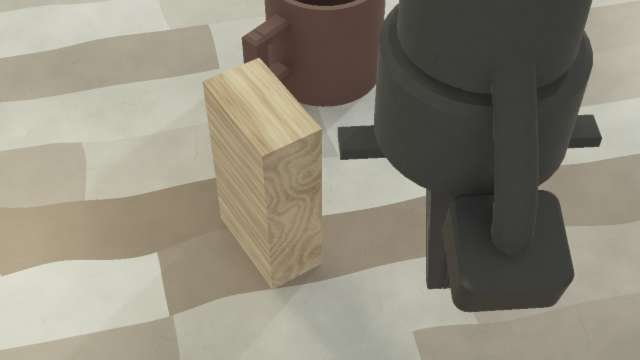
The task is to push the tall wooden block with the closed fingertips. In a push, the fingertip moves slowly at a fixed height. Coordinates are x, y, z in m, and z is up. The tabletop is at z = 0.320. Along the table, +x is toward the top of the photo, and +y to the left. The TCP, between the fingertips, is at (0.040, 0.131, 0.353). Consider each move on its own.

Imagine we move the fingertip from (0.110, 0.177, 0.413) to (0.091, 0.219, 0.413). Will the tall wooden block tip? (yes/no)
yes

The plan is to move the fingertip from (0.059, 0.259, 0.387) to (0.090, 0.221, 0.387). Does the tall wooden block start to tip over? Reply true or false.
true
